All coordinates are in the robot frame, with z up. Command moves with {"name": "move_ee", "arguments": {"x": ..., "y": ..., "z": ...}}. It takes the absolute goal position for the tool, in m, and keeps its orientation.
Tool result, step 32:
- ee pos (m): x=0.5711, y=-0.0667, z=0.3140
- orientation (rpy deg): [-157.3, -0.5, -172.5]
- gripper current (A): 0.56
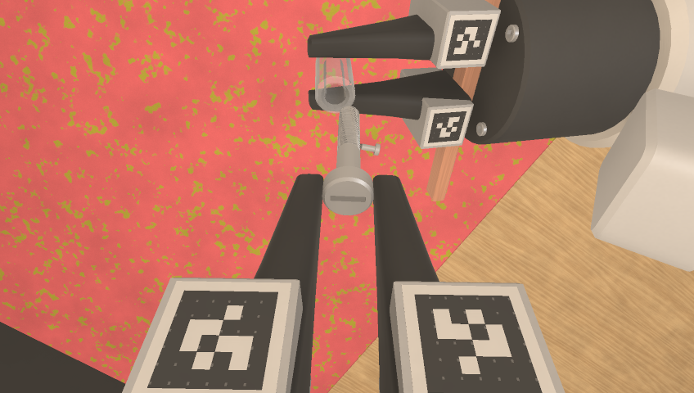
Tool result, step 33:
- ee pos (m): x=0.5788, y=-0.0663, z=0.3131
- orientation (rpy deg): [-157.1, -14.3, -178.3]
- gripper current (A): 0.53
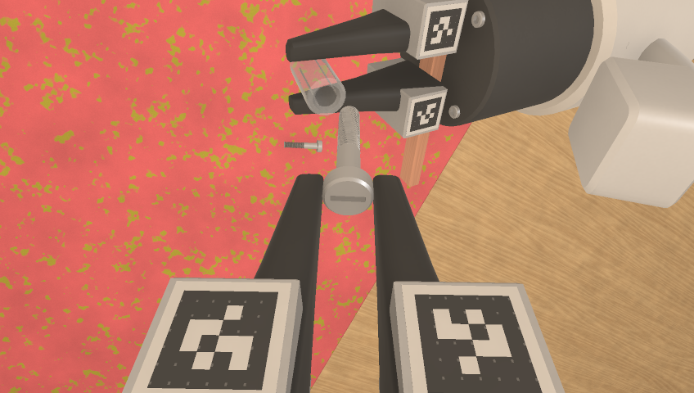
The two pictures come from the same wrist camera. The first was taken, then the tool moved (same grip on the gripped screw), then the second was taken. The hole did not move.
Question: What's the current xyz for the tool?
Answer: x=0.5788, y=-0.0663, z=0.3131

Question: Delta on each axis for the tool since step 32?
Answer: x=0.0077, y=0.0004, z=-0.0009

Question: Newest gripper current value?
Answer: 0.53 A
